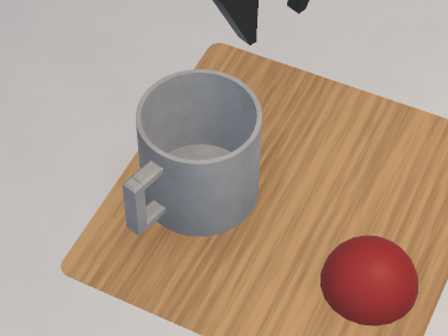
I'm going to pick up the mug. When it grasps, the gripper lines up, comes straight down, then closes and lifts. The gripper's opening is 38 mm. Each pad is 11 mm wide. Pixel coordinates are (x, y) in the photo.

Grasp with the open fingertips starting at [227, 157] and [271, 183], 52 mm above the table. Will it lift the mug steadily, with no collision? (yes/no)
yes
